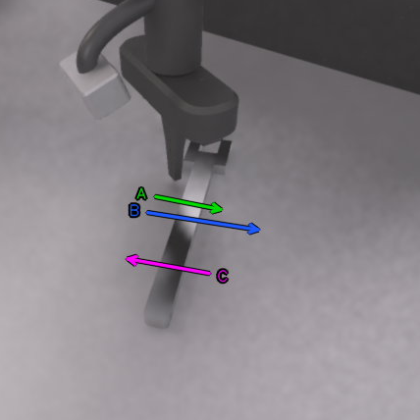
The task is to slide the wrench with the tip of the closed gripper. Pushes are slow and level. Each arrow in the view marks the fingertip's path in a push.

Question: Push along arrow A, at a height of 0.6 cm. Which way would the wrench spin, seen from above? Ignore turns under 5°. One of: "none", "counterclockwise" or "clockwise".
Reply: clockwise
